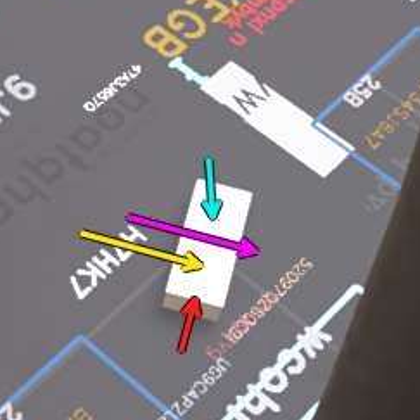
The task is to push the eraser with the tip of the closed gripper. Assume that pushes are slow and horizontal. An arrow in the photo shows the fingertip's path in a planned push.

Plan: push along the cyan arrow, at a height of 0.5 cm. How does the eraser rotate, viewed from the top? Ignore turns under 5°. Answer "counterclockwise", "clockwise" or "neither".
neither
